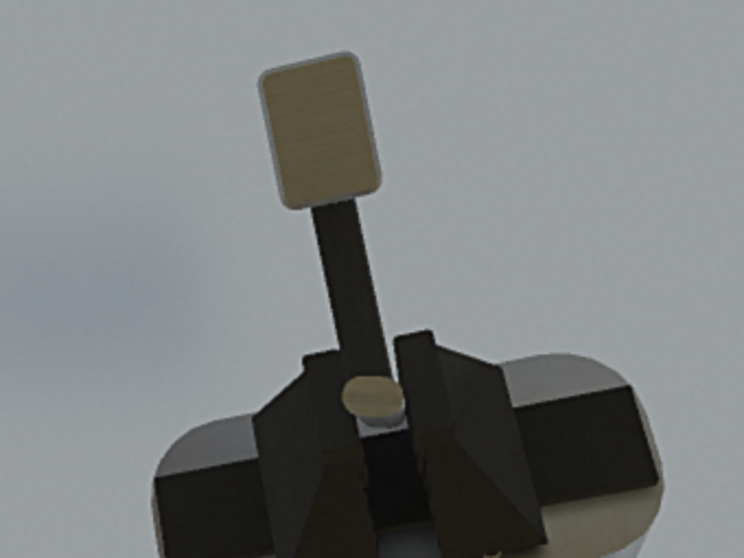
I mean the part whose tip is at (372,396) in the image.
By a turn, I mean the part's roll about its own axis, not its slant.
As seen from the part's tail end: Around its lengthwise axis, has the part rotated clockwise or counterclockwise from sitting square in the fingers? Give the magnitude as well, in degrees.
15 degrees counterclockwise
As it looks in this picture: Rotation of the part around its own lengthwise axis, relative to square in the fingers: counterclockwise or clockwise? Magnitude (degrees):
15 degrees clockwise
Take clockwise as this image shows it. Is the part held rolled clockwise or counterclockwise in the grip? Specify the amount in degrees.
15 degrees clockwise
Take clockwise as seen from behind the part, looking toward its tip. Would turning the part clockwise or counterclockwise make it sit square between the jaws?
Clockwise
